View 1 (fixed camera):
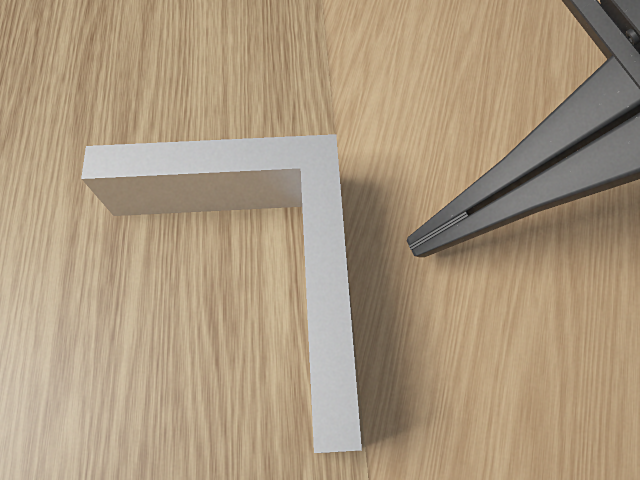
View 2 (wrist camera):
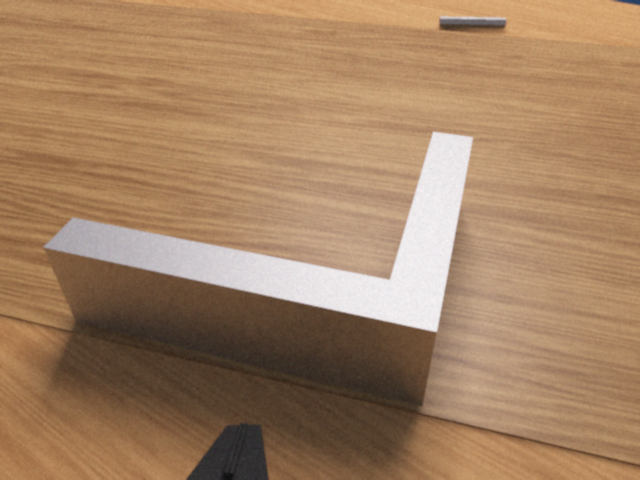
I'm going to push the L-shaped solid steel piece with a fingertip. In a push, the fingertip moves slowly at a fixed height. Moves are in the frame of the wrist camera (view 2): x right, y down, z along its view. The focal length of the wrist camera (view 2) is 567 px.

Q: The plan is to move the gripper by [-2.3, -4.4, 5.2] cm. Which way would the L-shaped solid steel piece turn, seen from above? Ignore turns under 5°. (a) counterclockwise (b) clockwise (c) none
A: b
